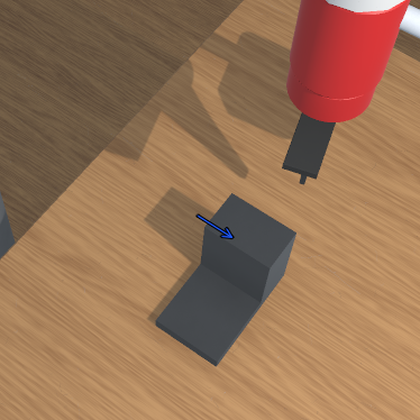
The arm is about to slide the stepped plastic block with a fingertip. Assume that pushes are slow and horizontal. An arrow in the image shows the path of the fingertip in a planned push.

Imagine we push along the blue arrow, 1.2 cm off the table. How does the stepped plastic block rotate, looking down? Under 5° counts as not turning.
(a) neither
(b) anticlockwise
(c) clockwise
c
